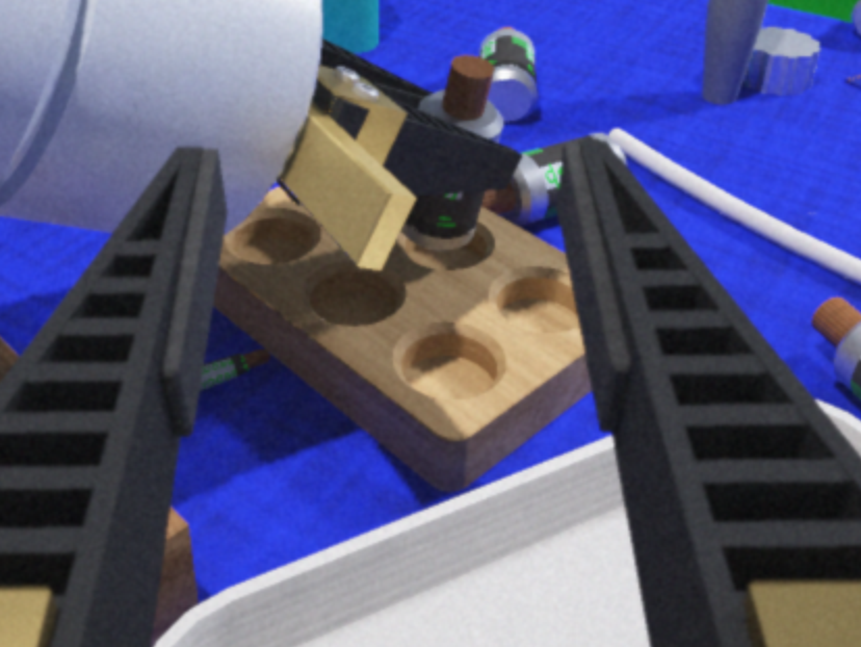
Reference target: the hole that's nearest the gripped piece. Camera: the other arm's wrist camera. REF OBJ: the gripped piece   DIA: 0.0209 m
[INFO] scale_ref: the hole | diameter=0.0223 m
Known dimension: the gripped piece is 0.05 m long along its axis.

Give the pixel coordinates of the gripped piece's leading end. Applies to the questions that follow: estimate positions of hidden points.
(433, 229)
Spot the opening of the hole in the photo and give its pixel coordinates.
(446, 240)
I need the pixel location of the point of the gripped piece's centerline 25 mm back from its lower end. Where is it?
(451, 152)
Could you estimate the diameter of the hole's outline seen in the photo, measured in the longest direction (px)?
83 px
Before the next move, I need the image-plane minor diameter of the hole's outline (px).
48 px
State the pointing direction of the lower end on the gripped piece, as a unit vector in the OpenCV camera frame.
[-0.15, 0.81, 0.57]
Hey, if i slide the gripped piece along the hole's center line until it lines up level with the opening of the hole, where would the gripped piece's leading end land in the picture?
(432, 249)
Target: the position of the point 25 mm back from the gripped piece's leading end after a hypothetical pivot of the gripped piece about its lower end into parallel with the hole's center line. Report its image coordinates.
(437, 147)
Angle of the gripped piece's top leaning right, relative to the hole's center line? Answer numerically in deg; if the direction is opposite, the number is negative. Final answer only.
+9
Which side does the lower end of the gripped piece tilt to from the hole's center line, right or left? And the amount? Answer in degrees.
Left, 9°
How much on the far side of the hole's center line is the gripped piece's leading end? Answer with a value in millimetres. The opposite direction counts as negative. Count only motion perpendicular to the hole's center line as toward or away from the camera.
-5
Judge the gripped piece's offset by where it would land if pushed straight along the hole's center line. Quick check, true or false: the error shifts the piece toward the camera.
True
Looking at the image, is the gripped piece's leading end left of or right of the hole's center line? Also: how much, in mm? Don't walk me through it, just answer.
Left, 3 mm
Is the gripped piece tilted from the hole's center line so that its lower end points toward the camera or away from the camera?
Away
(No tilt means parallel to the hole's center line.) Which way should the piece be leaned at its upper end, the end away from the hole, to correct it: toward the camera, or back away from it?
Back away from it
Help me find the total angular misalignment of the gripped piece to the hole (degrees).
10°
